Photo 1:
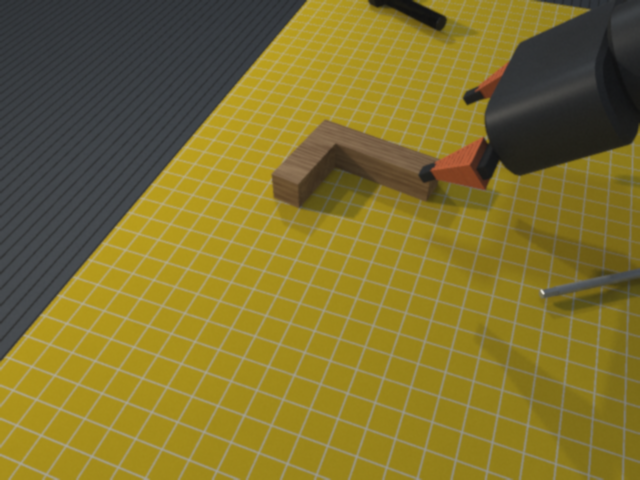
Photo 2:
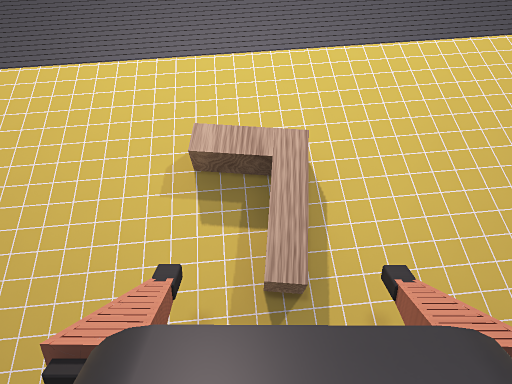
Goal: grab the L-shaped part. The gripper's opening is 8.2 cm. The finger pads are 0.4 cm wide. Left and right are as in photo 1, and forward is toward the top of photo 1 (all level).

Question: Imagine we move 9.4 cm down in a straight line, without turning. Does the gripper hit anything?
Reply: Yes
